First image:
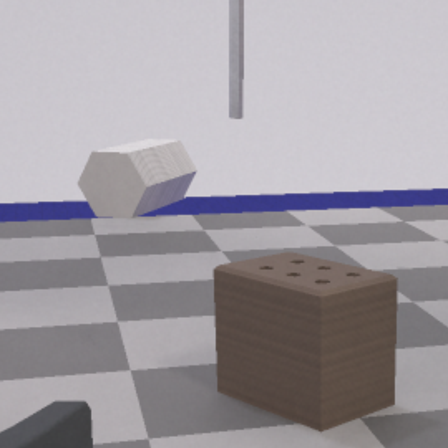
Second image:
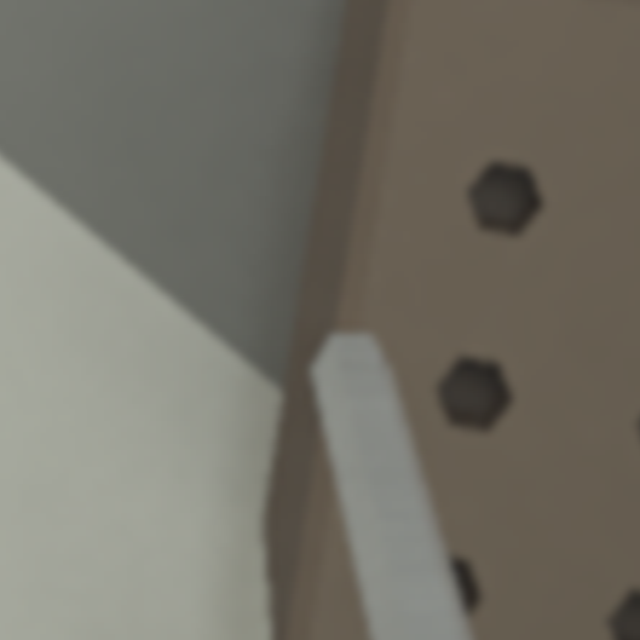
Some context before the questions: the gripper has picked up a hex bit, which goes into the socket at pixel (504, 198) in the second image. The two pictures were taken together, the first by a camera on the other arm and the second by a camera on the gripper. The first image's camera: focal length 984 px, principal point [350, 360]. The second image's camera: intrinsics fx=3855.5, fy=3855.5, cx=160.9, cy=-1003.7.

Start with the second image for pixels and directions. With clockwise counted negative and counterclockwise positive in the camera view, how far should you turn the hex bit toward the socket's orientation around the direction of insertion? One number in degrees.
-9.4°
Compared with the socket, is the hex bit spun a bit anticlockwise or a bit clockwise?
anticlockwise
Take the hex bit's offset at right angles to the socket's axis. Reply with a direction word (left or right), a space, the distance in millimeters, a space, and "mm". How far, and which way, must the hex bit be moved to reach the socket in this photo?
right 9 mm
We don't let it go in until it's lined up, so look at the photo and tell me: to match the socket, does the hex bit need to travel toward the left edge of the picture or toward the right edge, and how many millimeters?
Toward the right edge, 9 mm
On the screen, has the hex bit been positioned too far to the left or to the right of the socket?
It has been positioned too far to the left.
